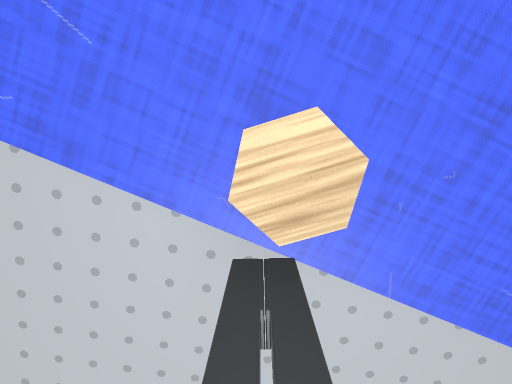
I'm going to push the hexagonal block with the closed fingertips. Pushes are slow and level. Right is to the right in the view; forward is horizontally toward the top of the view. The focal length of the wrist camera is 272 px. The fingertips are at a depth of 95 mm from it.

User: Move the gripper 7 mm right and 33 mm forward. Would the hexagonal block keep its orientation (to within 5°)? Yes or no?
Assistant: Yes
